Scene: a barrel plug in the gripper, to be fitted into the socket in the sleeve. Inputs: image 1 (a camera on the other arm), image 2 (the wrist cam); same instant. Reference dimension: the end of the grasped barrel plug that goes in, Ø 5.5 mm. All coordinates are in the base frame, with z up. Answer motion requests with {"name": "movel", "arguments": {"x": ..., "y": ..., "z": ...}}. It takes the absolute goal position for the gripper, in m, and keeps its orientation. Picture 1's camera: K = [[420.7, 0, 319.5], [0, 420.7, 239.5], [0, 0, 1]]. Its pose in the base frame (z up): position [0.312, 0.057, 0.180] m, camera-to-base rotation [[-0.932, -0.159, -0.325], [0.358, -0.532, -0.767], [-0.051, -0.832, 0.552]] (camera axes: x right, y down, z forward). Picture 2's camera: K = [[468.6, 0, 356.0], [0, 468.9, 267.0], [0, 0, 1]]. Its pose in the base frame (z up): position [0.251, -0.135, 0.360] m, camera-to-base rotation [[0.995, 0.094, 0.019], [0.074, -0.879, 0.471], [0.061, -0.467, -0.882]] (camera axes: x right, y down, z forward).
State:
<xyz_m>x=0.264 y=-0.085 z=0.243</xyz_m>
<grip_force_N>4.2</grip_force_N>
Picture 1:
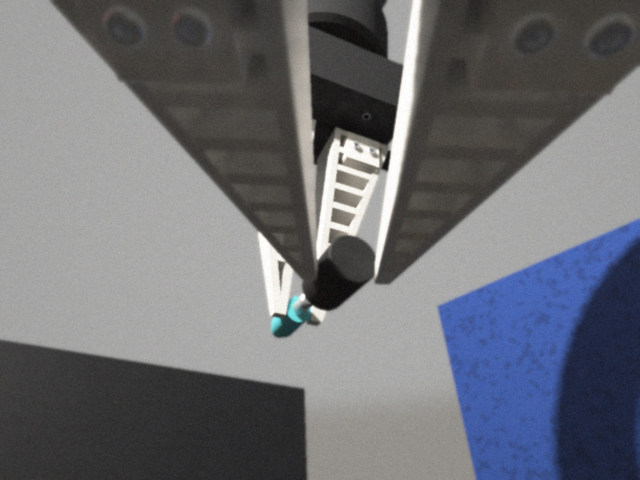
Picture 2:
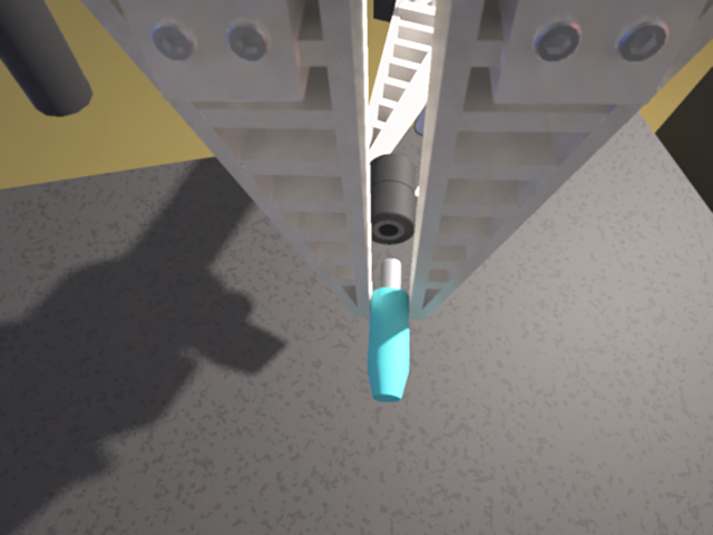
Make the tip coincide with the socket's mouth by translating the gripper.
{"name": "movel", "arguments": {"x": 0.263, "y": -0.074, "z": 0.241}}
